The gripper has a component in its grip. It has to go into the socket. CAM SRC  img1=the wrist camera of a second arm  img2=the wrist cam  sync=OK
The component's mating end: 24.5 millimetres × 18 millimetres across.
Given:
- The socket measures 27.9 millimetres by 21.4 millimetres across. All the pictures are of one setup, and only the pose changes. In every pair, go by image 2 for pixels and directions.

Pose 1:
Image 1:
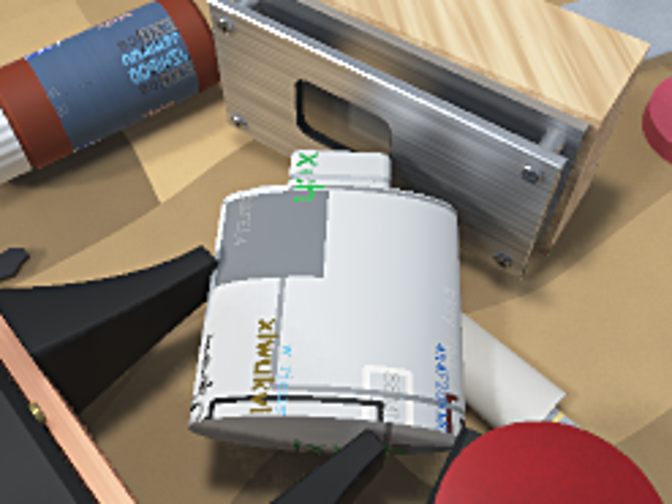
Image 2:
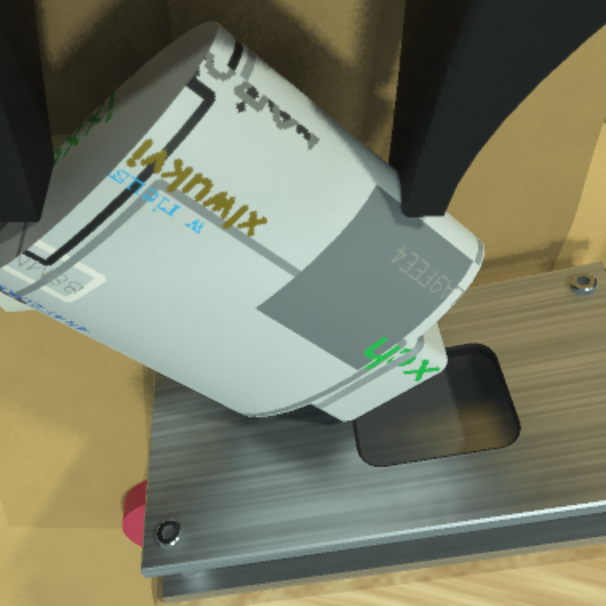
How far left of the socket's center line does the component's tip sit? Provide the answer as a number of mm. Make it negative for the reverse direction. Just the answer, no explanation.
5.5
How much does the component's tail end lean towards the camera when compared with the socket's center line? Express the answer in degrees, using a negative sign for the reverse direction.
2
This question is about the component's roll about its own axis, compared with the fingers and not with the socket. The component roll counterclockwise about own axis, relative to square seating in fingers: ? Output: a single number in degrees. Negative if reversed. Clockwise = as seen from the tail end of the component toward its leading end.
1
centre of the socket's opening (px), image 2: (428, 402)

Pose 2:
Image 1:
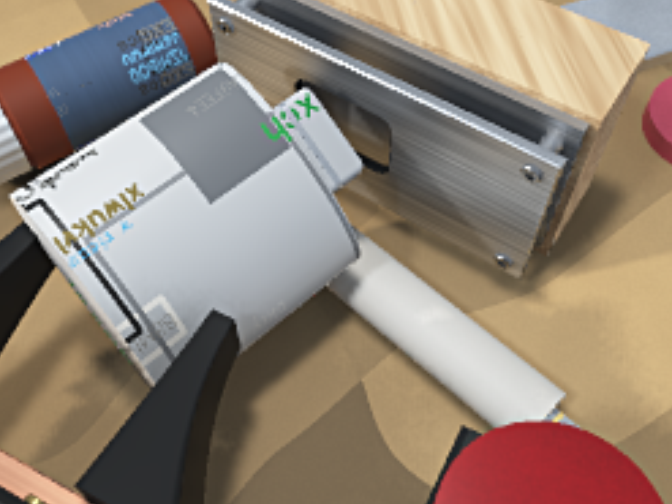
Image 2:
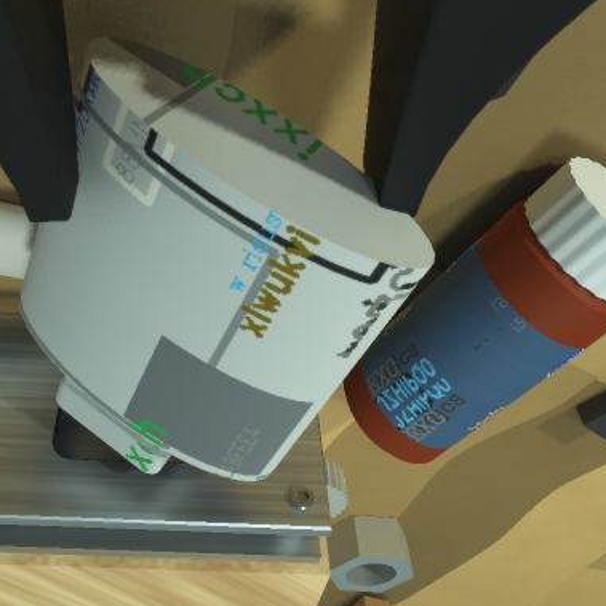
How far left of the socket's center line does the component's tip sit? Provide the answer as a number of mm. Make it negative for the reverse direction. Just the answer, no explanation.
0.2
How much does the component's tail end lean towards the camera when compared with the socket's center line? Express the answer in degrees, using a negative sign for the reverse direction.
2
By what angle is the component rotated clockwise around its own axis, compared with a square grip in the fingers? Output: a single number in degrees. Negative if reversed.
31
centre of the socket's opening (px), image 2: (128, 412)

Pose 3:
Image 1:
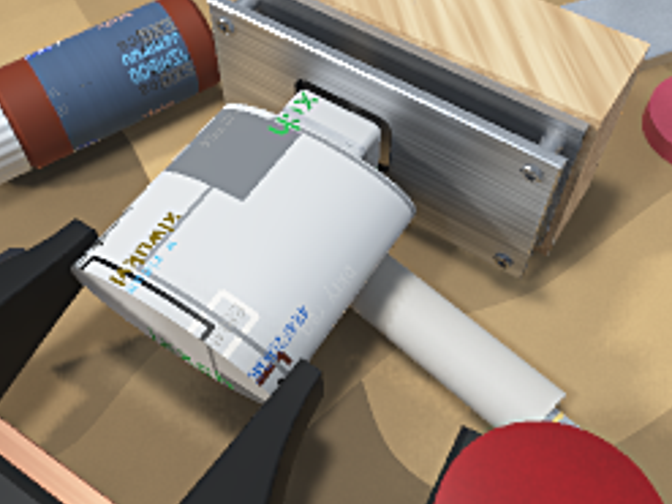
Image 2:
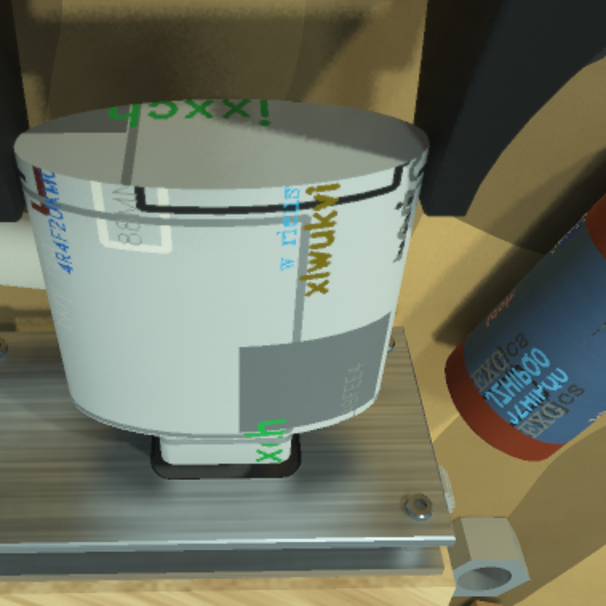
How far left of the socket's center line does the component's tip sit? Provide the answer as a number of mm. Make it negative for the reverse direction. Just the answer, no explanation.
0.0
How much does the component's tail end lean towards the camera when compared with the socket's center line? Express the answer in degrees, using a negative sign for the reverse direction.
0
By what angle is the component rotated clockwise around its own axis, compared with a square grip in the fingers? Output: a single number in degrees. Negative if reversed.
0
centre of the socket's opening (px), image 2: (225, 426)

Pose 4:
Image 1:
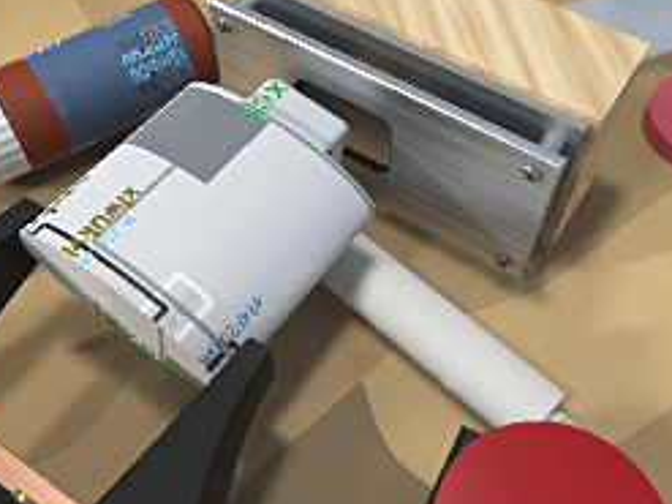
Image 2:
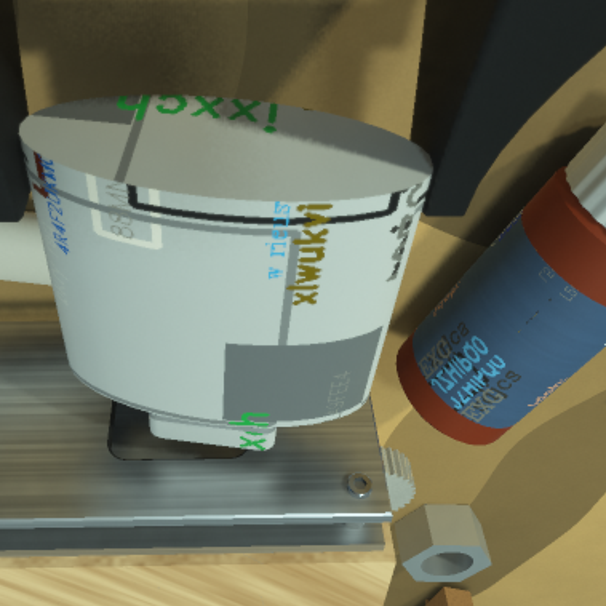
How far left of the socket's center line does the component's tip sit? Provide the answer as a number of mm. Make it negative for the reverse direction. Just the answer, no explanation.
-7.5
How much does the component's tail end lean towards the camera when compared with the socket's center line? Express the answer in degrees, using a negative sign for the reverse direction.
4
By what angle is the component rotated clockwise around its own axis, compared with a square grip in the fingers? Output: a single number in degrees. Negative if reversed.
8
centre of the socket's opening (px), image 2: (180, 410)

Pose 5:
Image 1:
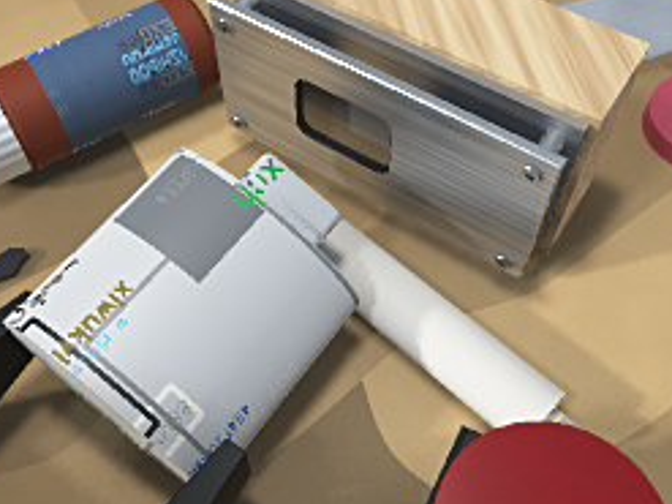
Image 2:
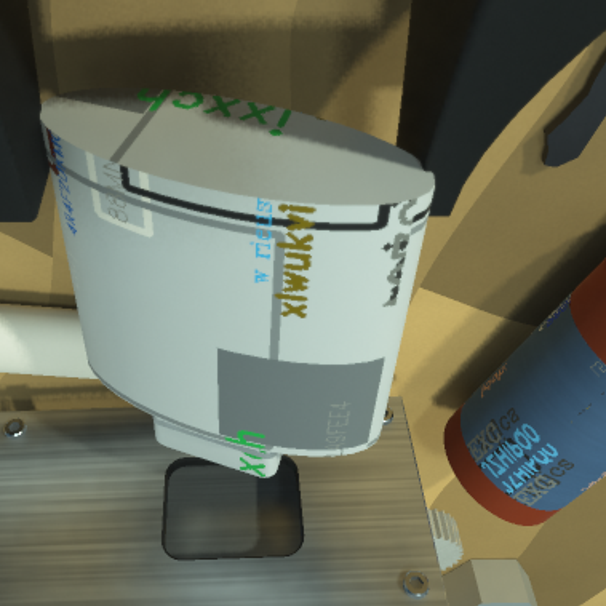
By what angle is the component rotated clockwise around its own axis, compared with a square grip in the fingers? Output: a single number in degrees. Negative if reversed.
20
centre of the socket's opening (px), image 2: (232, 504)

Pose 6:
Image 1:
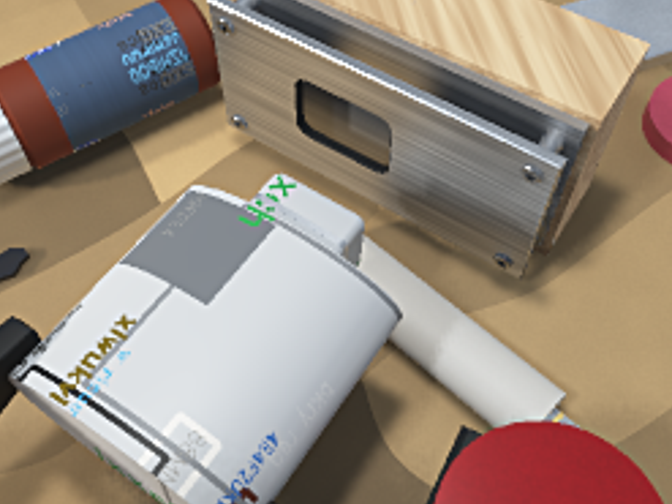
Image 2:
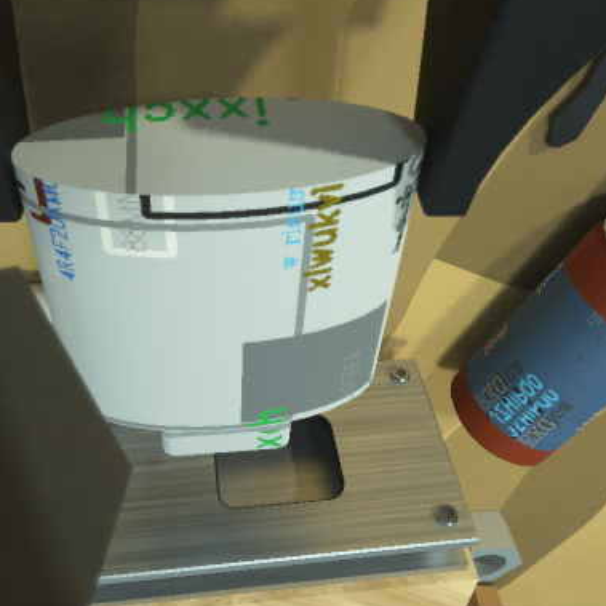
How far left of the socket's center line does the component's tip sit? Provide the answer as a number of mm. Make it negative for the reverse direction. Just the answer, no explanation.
11.7
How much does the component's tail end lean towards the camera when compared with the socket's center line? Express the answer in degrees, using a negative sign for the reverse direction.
3
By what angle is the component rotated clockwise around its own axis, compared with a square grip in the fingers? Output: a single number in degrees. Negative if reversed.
-4
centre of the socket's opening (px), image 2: (276, 458)
